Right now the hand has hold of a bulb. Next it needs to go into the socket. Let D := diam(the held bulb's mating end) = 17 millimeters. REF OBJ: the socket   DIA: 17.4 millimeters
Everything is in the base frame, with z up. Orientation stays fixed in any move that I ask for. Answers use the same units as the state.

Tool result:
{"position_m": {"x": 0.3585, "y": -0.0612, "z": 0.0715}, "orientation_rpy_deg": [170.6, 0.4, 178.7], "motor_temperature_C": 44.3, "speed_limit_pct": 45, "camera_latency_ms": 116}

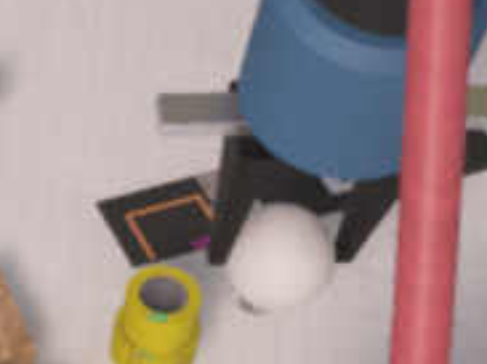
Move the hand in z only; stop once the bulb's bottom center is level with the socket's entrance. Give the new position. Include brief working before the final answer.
Now at {"x": 0.3585, "y": -0.0612, "z": 0.0715}
Move by {"x": 0.0000, "y": 0.0000, "z": -0.0043}
x: 0.3585 + 0.0000 = 0.3585
y: -0.0612 + 0.0000 = -0.0612
z: 0.0715 - 0.0043 = 0.0672
=> {"x": 0.3585, "y": -0.0612, "z": 0.0672}
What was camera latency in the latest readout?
116 ms
